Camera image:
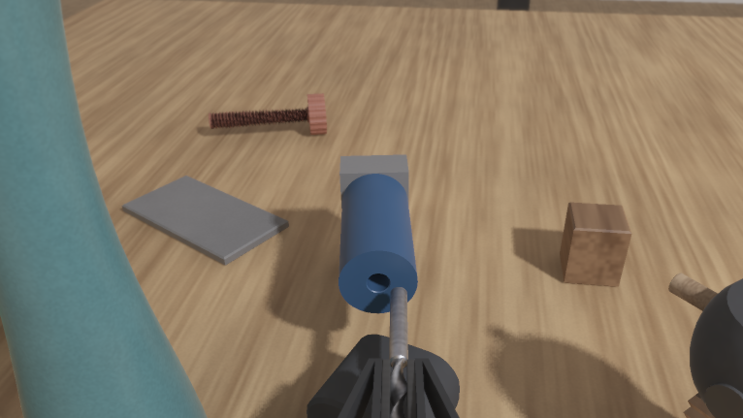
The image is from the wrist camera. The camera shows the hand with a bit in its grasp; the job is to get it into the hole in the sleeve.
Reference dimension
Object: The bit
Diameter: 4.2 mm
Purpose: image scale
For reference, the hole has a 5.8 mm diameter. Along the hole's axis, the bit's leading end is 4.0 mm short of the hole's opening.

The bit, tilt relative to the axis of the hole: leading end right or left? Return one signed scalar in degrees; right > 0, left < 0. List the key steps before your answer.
Leading end at [398, 292]
30 mm back along its center line: [398, 382]
If it were straight, that would be at [405, 381]
The difference has a component of 7.3 px left
At about 4.74 px/mm, that's 7.3 / 4.74 = 1.5 mm
Its back end leans asin(1.5 / 30) = 3° that way, so its leading end points right
So: 3
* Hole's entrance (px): [378, 283]
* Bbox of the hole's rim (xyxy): [366, 274, 389, 292]
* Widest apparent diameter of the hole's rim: 23 px
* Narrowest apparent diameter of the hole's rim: 18 px
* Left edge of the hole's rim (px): [366, 283]
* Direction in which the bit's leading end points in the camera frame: [0.00, -0.57, 0.82]
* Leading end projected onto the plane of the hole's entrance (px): [397, 282]
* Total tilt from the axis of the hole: 3 deg
